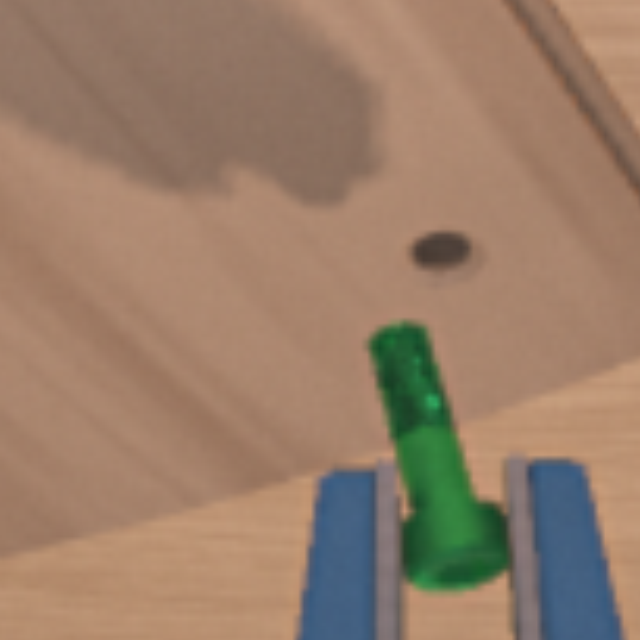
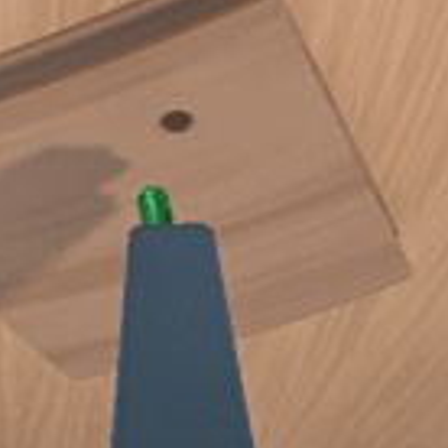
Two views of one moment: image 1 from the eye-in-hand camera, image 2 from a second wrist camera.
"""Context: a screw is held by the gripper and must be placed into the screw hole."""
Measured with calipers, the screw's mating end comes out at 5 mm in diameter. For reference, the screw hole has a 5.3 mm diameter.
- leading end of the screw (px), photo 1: (397, 337)
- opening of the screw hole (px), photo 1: (441, 259)
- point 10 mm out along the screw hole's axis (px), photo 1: (451, 350)
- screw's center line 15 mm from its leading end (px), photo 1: (441, 499)
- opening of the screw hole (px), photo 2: (176, 125)
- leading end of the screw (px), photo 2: (152, 196)
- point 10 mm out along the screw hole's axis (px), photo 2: (181, 169)
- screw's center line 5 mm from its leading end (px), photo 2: (156, 217)
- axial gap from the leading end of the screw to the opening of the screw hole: 12 mm
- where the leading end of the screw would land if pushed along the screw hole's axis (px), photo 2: (148, 144)
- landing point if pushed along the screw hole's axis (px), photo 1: (389, 228)
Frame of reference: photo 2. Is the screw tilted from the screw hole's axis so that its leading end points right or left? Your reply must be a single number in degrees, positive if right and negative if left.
-5
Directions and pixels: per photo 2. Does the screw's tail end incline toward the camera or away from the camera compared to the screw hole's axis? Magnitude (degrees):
8° toward
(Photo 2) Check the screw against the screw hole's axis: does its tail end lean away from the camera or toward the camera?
toward
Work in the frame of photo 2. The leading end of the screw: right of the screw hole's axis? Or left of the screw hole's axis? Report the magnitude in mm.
5 mm left
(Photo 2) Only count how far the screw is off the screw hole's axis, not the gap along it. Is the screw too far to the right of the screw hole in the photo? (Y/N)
N
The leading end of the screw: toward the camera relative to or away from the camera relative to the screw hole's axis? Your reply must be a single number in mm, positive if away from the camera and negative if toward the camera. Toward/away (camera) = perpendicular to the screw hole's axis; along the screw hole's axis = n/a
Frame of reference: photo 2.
4
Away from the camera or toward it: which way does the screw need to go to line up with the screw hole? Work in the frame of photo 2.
toward
